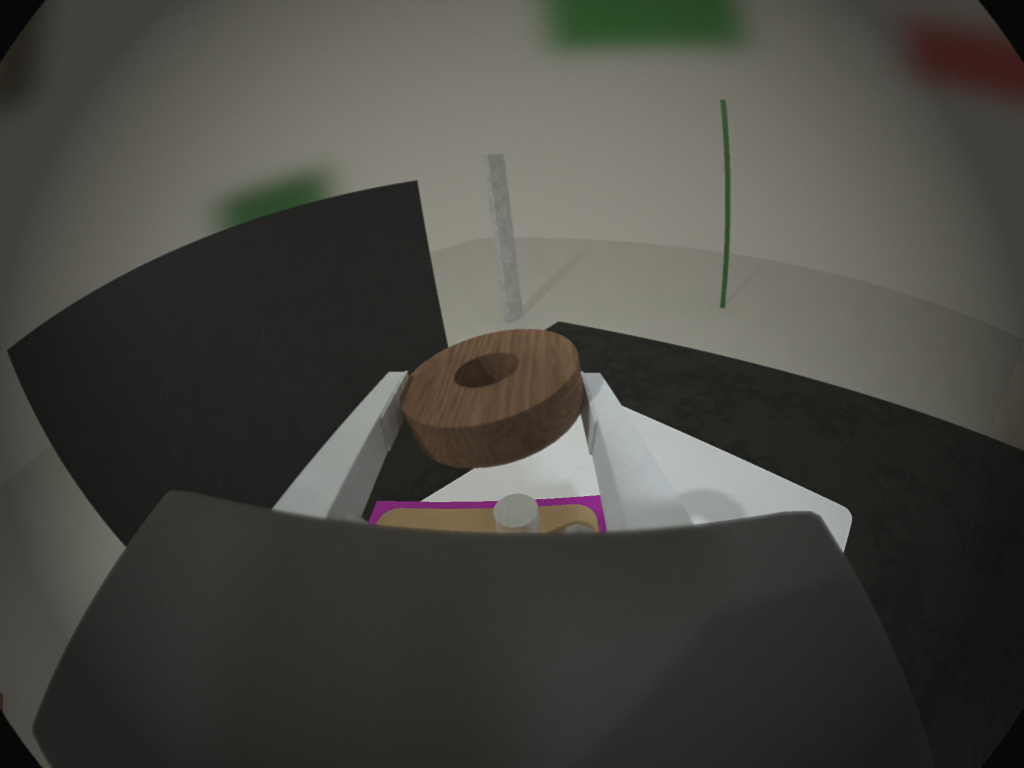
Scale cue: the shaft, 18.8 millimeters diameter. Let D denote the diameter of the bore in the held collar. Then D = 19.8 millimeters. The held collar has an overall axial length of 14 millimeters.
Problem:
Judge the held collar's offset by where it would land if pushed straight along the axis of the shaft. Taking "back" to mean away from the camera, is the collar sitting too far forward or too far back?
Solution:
too far forward

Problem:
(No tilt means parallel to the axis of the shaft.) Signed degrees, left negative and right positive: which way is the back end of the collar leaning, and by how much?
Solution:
-6.5°

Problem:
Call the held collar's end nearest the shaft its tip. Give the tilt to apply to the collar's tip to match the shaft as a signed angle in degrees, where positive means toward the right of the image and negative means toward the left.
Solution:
-6.5°

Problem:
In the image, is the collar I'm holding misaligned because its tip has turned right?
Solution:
Yes
